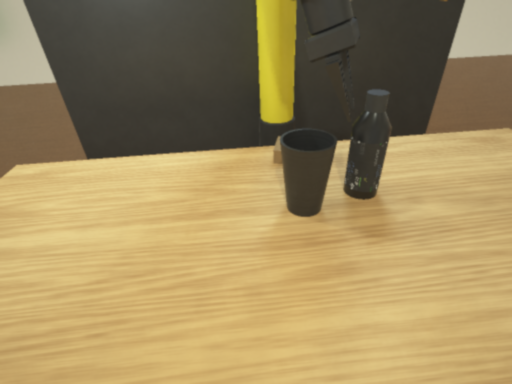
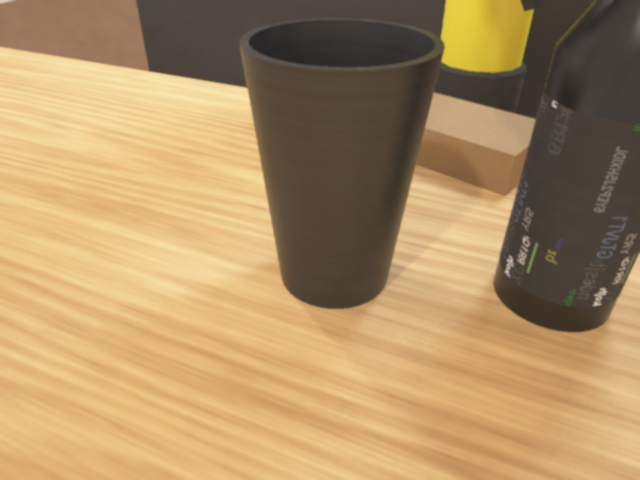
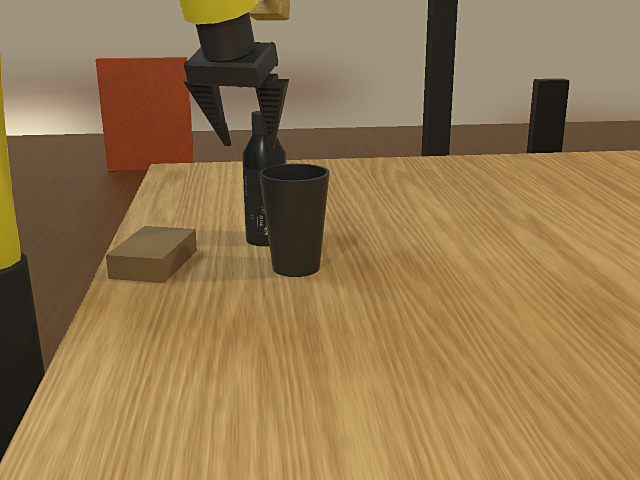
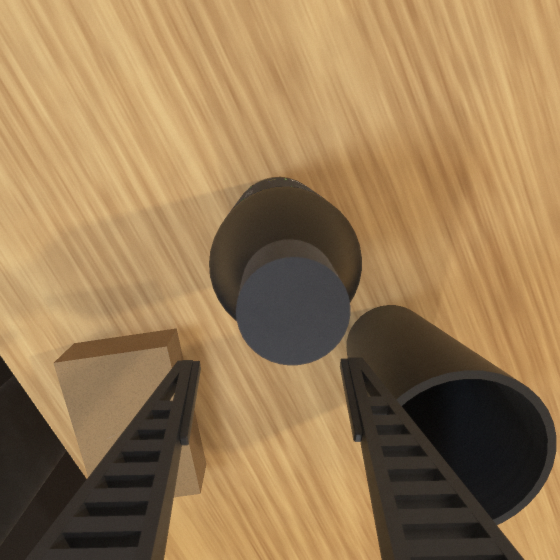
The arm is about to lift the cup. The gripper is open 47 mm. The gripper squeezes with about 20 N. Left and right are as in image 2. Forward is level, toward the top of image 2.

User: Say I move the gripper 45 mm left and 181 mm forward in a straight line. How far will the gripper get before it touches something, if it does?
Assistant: All the way
